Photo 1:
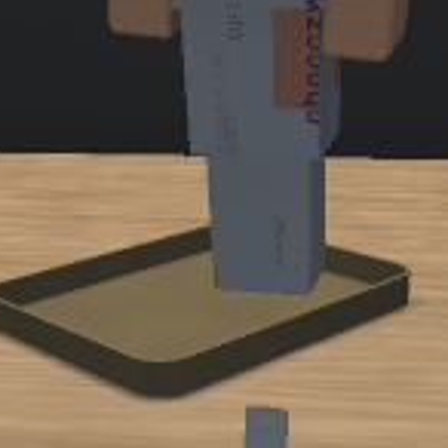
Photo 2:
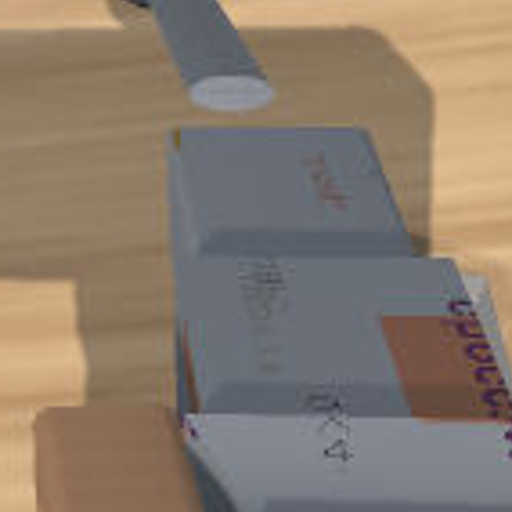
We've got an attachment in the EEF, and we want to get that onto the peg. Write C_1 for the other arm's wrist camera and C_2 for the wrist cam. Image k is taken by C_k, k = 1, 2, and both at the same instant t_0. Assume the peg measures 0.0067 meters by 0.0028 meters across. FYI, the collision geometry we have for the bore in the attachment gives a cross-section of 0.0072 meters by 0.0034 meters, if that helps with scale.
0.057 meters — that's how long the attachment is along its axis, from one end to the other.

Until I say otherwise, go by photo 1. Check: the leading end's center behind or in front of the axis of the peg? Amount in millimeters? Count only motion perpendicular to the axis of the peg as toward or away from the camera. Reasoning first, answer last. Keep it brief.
Photo 1: leading end at (269, 279), peg at (267, 409)
Photo 2: leading end at (267, 187), peg at (231, 93)
Let g be the gap along the axis, d the offset away from photo 1's camera, and s the offset to the right in photo 1
s ≈ -0.5 mm
In photo 1 it looks 18.1 mm out along the axis: 0.97 g + 0.25 d = 18.1
In photo 2 it looks 6.7 mm out along the axis: 0.25 g - 0.95 d + 0.19 s = 6.7
Solving: g = 19.2 mm, d = -2.1 mm
So: 2.1 mm in front

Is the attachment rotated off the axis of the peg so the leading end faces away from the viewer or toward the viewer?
away

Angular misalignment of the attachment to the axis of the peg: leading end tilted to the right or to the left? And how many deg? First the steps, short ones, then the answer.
Leading end at (269, 279)
30 mm back along its center line: (264, 41)
If it were straight, that would be at (280, 37)
The difference has a component of 15.5 px to the left
At about 8.02 px/mm, that's 15.5 / 8.02 = 1.9 mm
Its rear end leans asin(1.9 / 30) = 4° that way, so its leading end points to the right
So: 4 degrees right

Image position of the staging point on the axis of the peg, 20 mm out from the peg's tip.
(273, 271)

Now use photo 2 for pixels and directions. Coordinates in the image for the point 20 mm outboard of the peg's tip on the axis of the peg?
(266, 159)

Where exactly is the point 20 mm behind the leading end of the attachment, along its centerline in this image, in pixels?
(316, 368)

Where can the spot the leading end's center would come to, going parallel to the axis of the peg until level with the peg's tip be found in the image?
(233, 120)

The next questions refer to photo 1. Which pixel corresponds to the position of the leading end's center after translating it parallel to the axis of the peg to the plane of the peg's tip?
(263, 412)

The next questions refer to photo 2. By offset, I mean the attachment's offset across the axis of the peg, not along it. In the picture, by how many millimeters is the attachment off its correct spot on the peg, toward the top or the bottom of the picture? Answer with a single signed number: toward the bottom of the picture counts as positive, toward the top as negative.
+2.2 mm

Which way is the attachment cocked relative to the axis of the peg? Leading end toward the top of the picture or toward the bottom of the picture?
up

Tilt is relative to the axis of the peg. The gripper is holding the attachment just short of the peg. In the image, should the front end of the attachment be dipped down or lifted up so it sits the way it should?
down
